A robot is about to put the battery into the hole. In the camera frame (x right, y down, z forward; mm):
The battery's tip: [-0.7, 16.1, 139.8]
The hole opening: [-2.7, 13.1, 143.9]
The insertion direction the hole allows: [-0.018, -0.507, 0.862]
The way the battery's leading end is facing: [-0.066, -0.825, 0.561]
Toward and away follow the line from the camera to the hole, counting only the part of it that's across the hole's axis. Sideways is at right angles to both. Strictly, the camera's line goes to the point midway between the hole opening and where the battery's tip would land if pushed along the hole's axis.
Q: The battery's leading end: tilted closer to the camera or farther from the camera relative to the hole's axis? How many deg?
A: Closer, 25°

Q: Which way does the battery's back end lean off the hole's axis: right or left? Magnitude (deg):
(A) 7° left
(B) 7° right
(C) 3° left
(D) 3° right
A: D

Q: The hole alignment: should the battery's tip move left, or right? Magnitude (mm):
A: Left, 2.0 mm

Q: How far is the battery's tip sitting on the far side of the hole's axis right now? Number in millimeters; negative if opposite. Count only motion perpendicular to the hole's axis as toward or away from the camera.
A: 0.5
